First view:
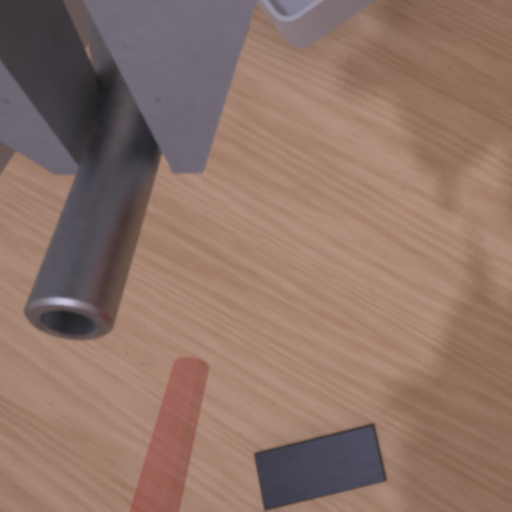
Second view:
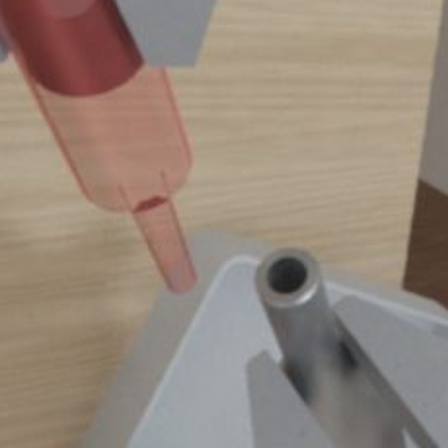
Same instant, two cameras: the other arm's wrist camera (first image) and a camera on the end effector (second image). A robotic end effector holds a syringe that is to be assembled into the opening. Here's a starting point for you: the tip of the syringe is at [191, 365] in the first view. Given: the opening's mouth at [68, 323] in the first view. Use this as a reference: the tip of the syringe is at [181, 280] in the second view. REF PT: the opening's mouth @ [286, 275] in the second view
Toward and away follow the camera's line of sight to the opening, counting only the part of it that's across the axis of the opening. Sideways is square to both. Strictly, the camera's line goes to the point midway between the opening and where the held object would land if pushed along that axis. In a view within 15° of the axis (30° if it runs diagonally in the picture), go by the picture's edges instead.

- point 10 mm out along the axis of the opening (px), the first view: [31, 436]
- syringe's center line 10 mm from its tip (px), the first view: [164, 473]
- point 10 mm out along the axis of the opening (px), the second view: [272, 233]
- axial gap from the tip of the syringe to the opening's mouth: 2 mm
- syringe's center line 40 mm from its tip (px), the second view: [90, 54]
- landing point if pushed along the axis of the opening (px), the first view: [194, 350]
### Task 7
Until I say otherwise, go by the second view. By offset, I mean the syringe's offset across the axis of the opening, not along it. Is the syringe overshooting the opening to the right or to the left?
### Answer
left
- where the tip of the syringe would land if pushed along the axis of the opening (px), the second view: [184, 286]
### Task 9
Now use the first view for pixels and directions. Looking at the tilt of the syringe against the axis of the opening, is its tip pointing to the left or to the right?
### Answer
right
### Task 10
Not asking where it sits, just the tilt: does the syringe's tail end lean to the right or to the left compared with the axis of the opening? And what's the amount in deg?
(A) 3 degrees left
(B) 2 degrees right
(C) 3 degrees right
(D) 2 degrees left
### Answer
A
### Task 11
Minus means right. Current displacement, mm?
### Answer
-11 mm
